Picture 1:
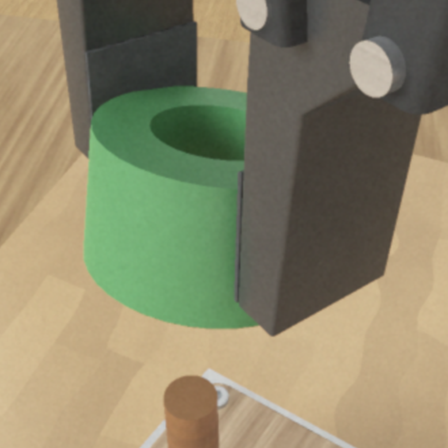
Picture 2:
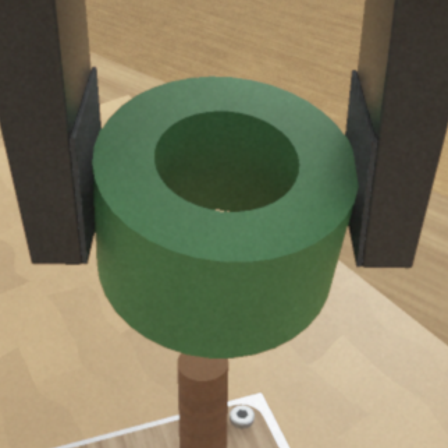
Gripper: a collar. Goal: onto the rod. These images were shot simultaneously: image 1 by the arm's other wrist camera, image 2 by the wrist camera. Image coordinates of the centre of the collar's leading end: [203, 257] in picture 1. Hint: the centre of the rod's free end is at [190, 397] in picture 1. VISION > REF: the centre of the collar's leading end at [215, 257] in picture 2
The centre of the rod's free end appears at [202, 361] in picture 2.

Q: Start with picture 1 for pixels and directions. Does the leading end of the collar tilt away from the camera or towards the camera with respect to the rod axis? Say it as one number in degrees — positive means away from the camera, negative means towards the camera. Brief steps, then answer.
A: Leading end at [203, 257]
20 mm back along its center line: [218, 135]
If it were straight, that would be at [198, 147]
The difference has a component of 14.6 px away from the camera
At about 4.07 px/mm, that's 14.6 / 4.07 = 3.6 mm
Its back end leans asin(3.6 / 20) = 10° that way, so its leading end points towards the camera
So: -10
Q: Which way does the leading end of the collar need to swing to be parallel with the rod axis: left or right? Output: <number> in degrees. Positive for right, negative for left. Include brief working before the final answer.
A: Leading end at [203, 257]
20 mm back along its center line: [218, 135]
If it were straight, that would be at [198, 147]
The difference has a component of 21.5 px right
At about 7.21 px/mm, that's 21.5 / 7.21 = 3.0 mm
Its back end leans asin(3.0 / 20) = 9° that way, so its leading end points left
So: 9
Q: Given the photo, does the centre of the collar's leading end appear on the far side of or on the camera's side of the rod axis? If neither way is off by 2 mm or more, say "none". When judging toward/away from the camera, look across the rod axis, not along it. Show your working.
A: Picture 1: leading end at [203, 257], rod at [190, 397]
Picture 2: leading end at [215, 257], rod at [202, 361]
Let g be the gap along the axis, d the offset away from picture 1's camera, and s the offset to the right in picture 1
s ≈ 3.1 mm
In picture 1 it looks 19.8 mm out along the axis: 0.62 g + 0.79 d - 0.01 s = 19.8
In picture 2 it looks 15.2 mm out along the axis: 0.71 g - 0.39 d - 0.58 s = 15.2
Solving: g = 26.4 mm, d = 4.4 mm
So: far side
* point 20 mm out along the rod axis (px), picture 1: [185, 310]
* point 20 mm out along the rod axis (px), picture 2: [202, 269]
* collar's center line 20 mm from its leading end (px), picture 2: [226, 162]
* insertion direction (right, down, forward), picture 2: [-0.01, 0.87, 0.50]
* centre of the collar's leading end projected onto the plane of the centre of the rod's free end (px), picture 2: [215, 383]
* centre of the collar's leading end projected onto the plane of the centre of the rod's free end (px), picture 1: [208, 373]
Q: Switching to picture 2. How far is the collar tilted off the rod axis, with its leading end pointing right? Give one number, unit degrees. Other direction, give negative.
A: -4
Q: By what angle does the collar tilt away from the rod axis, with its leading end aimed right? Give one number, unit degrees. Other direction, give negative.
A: -4
